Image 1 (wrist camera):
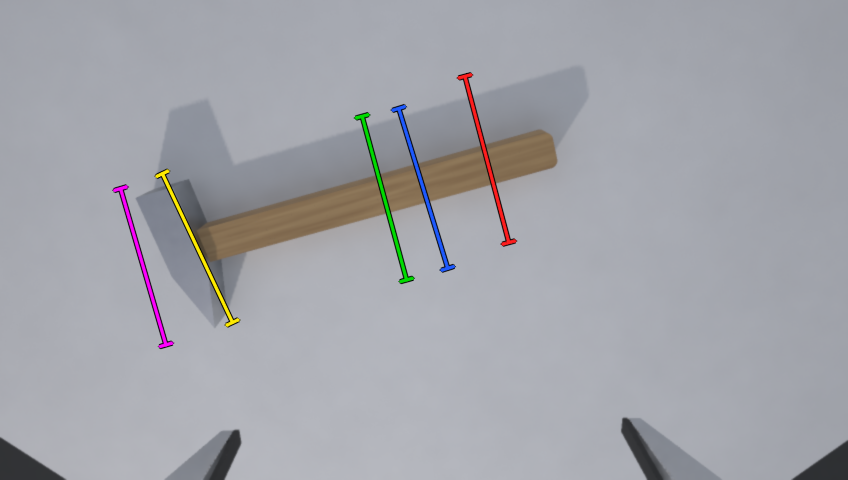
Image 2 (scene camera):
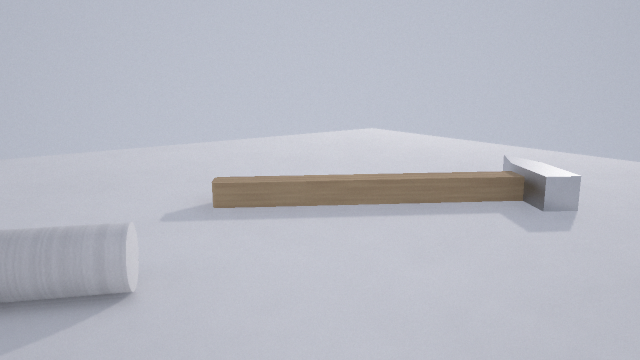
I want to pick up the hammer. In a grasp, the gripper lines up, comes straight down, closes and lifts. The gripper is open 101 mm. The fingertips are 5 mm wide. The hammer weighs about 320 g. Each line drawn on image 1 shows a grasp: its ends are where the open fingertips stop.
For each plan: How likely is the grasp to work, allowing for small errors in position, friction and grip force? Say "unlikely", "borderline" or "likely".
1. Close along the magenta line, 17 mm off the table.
unlikely
